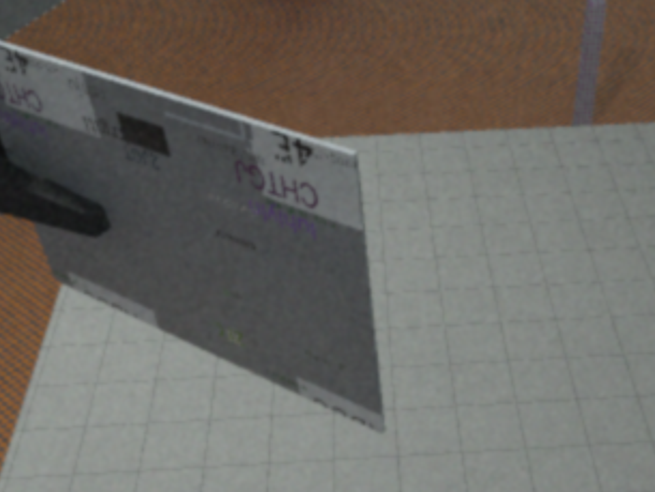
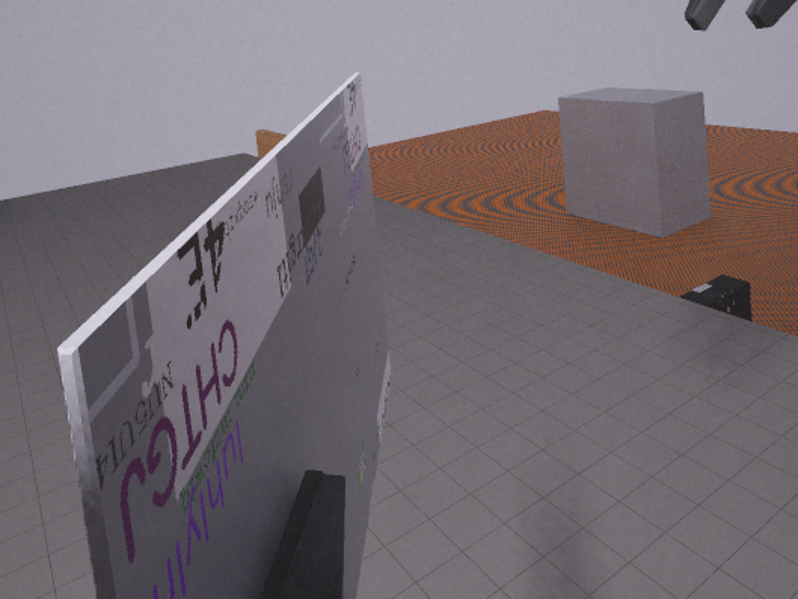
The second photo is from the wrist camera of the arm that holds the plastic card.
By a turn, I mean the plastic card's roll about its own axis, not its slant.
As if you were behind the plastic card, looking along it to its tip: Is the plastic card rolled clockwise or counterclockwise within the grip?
counterclockwise

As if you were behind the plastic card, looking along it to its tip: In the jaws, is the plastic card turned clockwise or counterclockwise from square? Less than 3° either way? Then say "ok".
counterclockwise

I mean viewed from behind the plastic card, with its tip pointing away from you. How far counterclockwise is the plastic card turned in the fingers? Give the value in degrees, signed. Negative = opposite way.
8

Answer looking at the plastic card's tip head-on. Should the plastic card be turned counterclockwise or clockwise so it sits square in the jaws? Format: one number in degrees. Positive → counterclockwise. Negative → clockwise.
8
